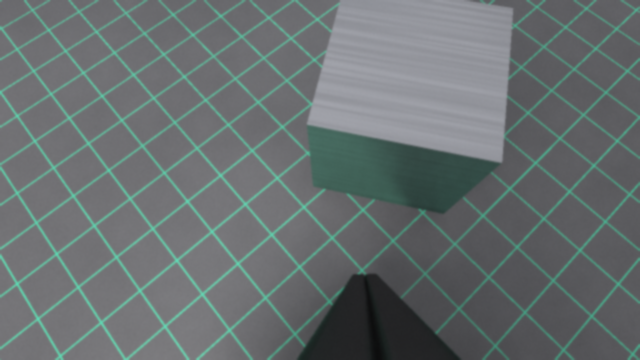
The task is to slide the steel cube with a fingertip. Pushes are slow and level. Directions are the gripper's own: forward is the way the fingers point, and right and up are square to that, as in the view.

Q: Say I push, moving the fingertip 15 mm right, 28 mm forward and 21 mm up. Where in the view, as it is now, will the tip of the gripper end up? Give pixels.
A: (404, 171)

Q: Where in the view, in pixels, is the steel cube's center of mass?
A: (399, 109)

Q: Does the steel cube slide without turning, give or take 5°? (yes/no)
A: no

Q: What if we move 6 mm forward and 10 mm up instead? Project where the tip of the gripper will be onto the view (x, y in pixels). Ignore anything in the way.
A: (364, 243)
